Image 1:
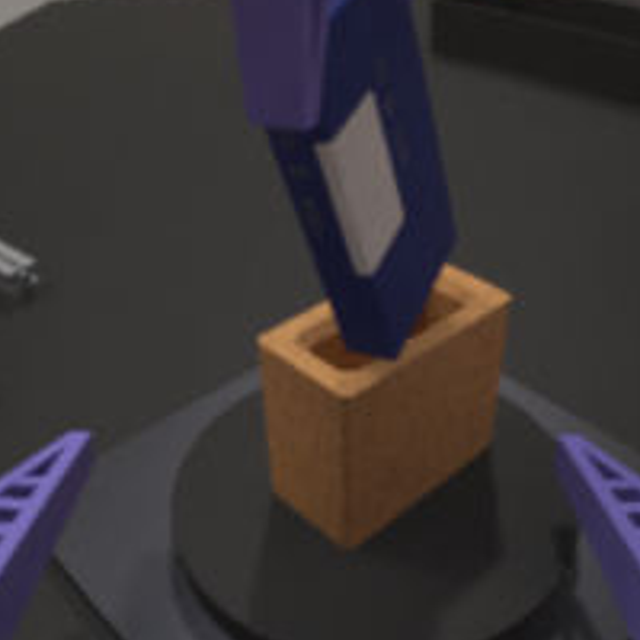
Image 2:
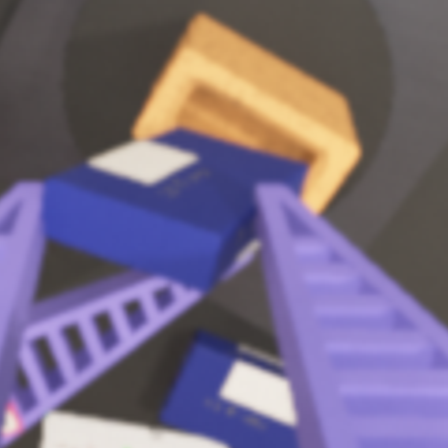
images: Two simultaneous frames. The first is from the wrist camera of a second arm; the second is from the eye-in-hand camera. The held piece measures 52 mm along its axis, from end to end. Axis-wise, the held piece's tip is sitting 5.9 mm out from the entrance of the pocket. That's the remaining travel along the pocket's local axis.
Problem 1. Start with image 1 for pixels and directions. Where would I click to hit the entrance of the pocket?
[389, 316]
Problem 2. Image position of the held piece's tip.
[404, 292]
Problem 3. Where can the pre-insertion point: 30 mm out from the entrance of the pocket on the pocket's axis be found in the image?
[392, 145]
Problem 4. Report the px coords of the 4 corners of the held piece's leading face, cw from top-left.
[410, 231], [459, 238], [396, 363], [343, 352]
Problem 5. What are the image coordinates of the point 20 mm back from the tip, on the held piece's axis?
[378, 195]
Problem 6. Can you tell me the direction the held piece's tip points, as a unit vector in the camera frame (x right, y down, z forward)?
[0.25, 0.57, 0.78]
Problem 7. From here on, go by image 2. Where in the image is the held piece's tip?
[236, 165]
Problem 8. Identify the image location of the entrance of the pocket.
[245, 142]
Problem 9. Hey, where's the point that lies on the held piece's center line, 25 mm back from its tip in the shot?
[190, 193]
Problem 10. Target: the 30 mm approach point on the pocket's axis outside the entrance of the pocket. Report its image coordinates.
[240, 202]
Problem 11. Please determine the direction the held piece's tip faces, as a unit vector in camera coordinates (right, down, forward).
[0.40, -0.18, 0.90]
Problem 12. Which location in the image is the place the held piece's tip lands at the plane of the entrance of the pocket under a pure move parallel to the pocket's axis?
[237, 155]
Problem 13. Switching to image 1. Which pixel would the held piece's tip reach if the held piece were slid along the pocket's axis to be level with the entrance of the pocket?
[403, 323]
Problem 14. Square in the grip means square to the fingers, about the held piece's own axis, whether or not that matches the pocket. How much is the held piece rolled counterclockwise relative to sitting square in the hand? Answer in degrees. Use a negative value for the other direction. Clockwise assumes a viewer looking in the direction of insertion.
-12
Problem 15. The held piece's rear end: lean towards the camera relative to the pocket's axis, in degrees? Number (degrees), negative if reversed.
14
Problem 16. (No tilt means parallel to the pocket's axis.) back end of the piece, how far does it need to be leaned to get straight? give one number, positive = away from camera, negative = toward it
+14°
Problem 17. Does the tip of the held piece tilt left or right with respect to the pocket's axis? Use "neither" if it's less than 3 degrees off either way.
Right
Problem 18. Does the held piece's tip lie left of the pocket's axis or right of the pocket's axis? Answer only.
Right
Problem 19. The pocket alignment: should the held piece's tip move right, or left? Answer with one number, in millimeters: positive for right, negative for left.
-2.2
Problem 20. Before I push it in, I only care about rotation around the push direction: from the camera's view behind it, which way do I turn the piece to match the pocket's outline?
Clockwise
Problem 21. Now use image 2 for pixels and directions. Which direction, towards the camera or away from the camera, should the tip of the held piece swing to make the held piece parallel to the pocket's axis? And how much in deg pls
8 degrees towards
